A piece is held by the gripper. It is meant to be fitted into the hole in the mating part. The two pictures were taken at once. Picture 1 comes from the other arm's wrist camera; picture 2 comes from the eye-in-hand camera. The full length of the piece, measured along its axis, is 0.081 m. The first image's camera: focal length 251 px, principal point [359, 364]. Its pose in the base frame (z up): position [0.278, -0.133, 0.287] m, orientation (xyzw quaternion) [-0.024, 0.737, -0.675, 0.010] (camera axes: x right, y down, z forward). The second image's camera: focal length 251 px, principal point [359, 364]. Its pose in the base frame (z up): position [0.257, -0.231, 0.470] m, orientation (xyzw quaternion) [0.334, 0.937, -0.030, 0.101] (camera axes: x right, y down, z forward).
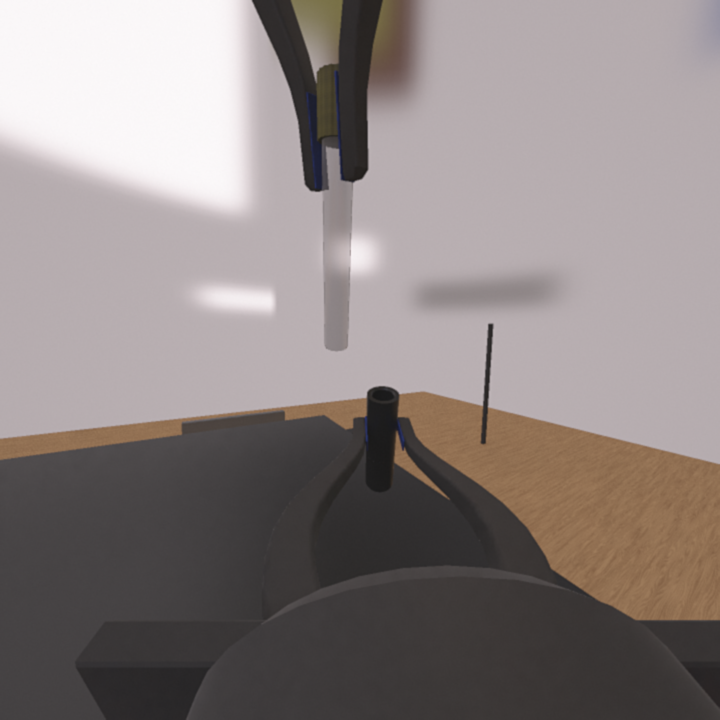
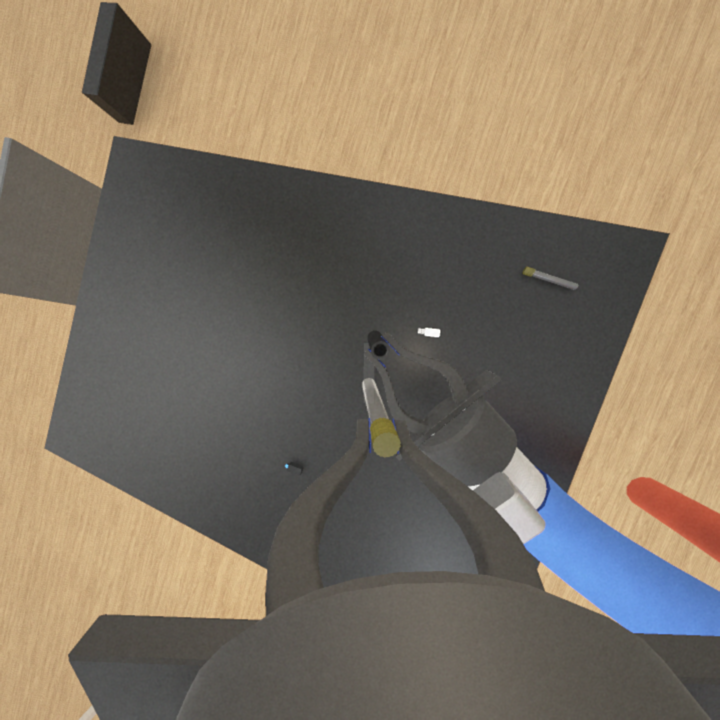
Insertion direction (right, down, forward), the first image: [0.00, 0.90, 0.43]
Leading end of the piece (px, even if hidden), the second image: [368, 383]
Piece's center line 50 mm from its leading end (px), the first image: [337, 208]
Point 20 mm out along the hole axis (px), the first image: [384, 356]
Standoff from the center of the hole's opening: 27.1 mm
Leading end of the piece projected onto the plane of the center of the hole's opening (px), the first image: [338, 401]
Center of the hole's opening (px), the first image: [383, 394]
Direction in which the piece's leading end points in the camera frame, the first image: [-0.05, 0.90, 0.44]
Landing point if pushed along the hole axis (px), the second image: [366, 372]

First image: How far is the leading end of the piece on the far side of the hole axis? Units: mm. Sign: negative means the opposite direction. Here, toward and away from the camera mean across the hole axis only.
-6.3

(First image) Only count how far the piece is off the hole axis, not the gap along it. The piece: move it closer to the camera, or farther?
Farther

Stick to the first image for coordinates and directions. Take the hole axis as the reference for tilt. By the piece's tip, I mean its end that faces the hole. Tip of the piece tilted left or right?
Left

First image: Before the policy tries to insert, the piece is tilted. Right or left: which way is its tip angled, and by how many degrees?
Left, 2.8 degrees

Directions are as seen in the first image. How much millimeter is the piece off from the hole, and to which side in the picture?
21.3 mm to the left

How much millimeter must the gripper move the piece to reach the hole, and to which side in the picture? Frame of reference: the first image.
21.3 mm to the right
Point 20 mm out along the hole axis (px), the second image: [383, 356]
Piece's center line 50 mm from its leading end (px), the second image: [377, 413]
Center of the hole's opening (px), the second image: [380, 350]
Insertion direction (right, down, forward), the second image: [-0.02, -0.28, 0.96]
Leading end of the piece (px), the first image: [336, 347]
